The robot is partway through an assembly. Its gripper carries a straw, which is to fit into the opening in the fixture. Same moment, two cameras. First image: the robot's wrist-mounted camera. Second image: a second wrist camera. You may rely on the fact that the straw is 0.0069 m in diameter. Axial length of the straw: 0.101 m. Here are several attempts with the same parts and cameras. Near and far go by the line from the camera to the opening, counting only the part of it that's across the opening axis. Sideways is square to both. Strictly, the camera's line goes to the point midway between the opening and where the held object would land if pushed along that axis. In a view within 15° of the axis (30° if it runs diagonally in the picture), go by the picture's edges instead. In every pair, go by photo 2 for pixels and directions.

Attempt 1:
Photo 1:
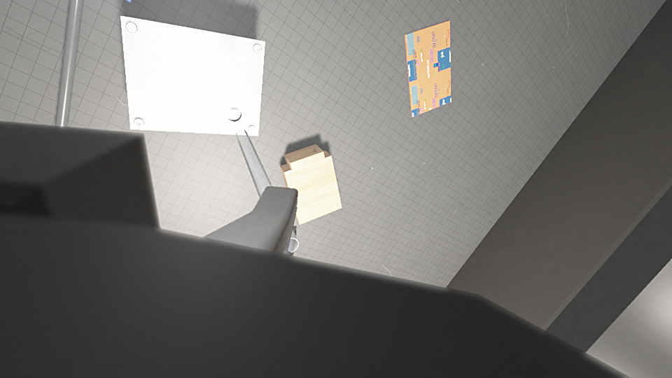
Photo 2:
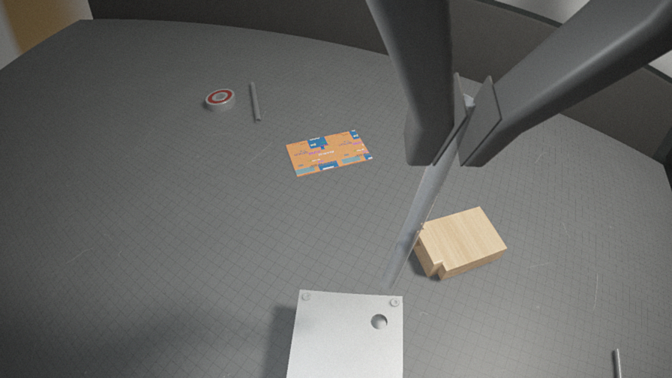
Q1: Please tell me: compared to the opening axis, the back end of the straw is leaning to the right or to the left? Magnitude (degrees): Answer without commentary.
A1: Right, 5°
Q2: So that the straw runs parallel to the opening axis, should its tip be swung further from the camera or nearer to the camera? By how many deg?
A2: Further, 2°
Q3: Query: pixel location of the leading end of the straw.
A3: [386, 283]
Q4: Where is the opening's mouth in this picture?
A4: [379, 321]

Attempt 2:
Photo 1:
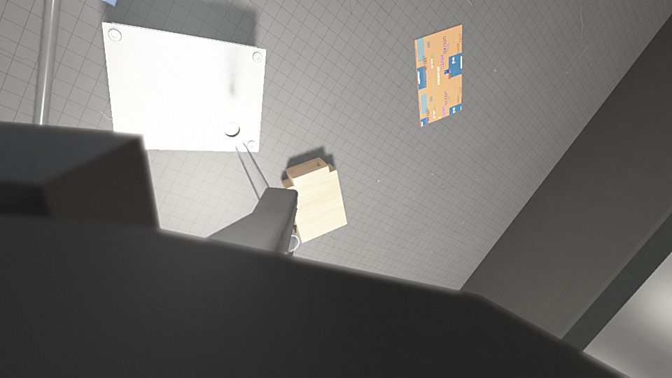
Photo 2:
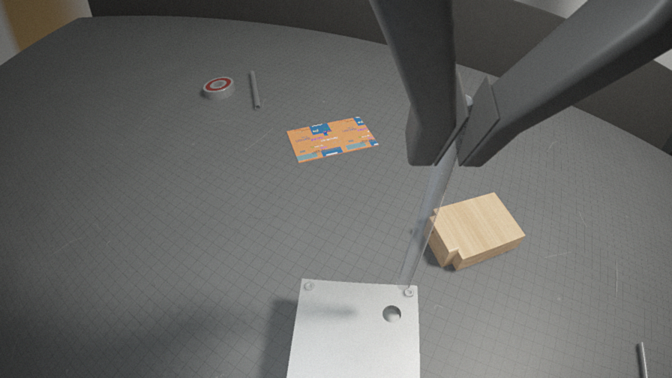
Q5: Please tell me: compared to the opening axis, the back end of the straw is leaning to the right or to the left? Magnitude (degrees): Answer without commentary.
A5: 0°
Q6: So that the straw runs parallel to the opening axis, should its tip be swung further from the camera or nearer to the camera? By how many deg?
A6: 0°
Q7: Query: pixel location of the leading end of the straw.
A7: [403, 284]
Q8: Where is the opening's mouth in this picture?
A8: [391, 313]

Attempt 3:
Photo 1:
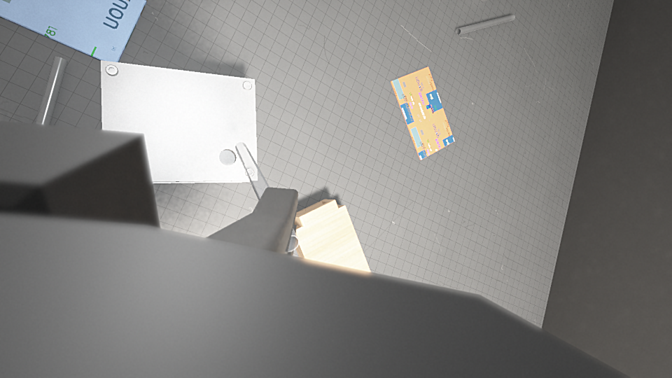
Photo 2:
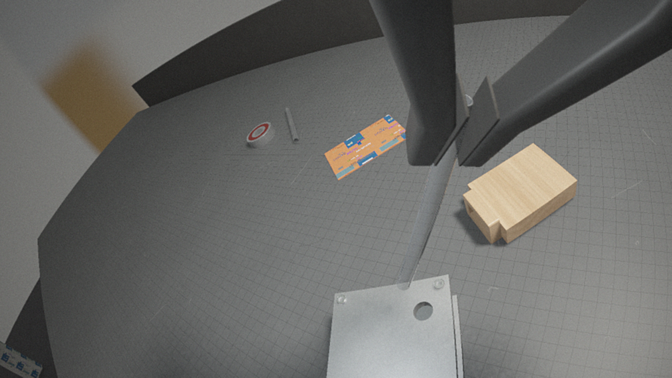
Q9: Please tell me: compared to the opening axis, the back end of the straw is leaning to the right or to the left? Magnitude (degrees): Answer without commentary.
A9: Right, 26°
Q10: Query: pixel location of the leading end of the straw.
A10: [403, 284]
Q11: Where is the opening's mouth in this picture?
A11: [423, 311]
